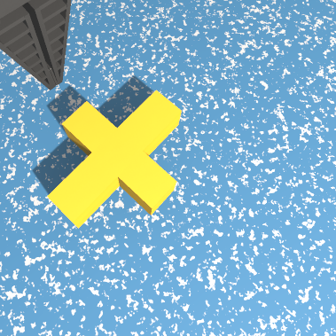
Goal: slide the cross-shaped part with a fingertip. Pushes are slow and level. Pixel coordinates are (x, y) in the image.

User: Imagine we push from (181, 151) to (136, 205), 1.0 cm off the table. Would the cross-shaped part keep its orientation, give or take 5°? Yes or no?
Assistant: No
